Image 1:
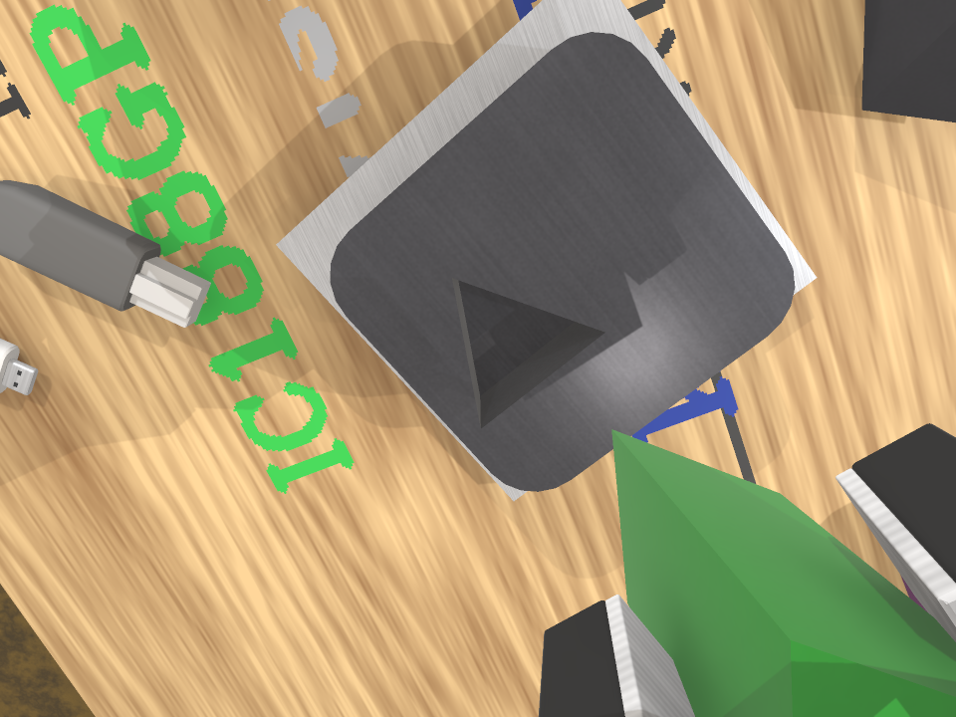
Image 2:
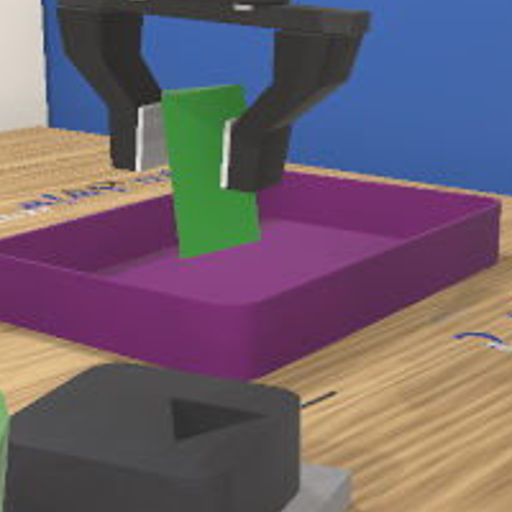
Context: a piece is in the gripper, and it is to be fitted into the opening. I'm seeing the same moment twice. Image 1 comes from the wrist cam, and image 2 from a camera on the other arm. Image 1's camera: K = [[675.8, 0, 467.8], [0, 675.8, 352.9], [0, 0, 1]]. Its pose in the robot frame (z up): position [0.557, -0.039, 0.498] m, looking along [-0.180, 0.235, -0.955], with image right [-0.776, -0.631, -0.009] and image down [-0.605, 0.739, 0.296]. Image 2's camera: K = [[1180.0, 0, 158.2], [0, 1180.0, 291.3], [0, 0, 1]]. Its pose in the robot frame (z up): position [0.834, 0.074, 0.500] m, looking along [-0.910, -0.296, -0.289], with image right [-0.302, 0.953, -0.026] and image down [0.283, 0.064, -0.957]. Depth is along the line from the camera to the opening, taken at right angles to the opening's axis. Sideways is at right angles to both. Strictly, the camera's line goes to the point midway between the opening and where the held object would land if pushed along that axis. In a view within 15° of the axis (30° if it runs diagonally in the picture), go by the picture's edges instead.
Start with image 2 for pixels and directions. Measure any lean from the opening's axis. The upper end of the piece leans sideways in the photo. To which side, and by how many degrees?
Left, 6°

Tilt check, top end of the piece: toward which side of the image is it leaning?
Left

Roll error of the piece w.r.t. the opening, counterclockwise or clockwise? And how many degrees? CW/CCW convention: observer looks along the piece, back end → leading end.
3 degrees clockwise

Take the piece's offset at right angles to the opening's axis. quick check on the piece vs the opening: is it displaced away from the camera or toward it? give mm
away from the camera, 23.7 mm

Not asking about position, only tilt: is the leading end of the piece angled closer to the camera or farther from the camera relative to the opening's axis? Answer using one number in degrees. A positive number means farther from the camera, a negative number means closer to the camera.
-3

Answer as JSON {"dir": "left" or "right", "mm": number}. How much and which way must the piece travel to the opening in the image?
{"dir": "left", "mm": 1.5}

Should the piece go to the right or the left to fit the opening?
It should go to the left.
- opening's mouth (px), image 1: (512, 348)
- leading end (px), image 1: (673, 510)
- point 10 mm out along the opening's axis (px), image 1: (515, 363)
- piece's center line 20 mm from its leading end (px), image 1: (736, 586)
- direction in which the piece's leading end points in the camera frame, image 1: [-0.07, -0.22, 0.97]
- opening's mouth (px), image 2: (205, 417)
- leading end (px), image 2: (207, 246)
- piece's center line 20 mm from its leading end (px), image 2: (199, 181)
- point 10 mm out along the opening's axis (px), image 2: (204, 385)
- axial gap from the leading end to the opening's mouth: 45.6 mm
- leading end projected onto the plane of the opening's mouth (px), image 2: (209, 387)
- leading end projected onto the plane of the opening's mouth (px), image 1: (612, 397)
